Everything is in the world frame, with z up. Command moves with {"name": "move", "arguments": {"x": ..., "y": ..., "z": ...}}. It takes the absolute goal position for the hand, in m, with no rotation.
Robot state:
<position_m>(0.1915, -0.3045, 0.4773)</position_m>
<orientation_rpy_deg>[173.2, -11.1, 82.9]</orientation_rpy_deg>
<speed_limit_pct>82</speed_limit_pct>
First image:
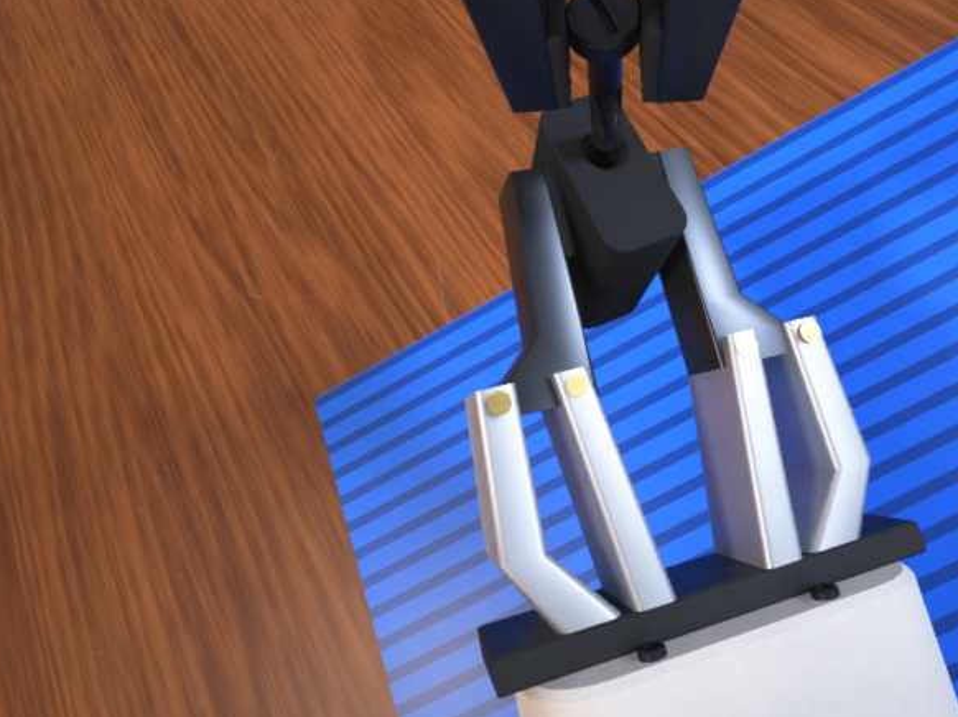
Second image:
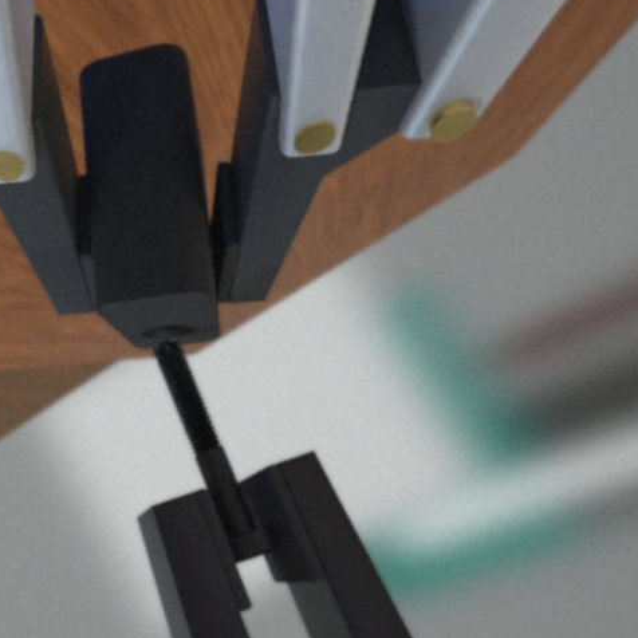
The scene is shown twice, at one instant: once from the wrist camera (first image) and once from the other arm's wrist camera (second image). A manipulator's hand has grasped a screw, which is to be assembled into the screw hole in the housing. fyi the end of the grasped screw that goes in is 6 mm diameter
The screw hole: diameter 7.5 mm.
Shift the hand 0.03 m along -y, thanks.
{"name": "move", "arguments": {"x": 0.1915, "y": -0.3345, "z": 0.4773}}
